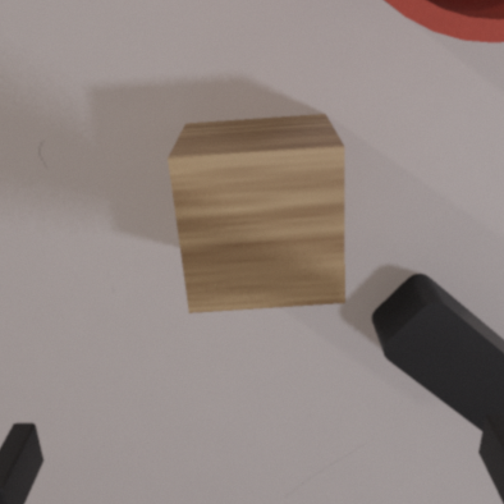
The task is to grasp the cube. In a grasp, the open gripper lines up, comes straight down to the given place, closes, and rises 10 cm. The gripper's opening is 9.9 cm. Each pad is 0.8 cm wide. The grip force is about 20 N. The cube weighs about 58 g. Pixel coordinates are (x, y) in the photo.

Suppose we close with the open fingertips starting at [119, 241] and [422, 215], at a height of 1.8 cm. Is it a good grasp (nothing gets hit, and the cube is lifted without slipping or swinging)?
Yes
